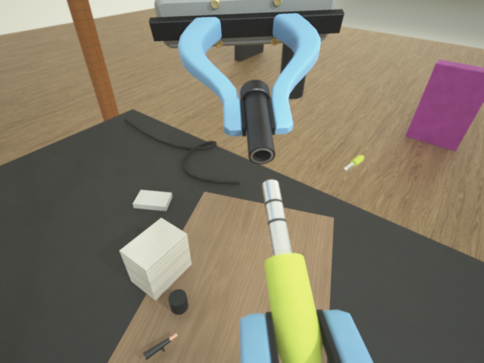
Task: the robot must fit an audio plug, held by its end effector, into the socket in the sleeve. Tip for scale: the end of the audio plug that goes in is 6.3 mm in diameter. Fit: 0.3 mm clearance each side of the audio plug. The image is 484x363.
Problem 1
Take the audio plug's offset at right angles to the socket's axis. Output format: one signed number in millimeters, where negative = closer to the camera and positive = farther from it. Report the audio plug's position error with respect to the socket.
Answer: 5
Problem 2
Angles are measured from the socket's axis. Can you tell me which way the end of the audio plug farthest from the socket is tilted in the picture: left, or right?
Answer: Right
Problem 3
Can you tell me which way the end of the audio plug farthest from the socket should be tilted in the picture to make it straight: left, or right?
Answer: Left
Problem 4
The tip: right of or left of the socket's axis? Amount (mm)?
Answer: Right, 2 mm
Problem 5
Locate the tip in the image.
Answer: [269, 182]
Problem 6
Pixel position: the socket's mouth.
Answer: [261, 156]
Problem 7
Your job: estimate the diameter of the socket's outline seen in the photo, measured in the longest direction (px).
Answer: 19 px
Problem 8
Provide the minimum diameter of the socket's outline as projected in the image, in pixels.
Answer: 12 px
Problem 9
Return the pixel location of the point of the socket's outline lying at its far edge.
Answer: [262, 161]
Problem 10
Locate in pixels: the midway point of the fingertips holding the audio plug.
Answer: [293, 316]
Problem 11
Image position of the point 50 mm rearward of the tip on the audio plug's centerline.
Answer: [296, 331]
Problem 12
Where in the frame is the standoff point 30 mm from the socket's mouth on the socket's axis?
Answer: [270, 228]
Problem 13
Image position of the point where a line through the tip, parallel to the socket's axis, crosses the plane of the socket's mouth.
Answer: [267, 162]
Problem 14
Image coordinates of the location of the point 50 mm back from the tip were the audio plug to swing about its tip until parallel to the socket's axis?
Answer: [288, 332]
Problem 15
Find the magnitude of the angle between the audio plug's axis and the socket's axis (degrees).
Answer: 3 deg
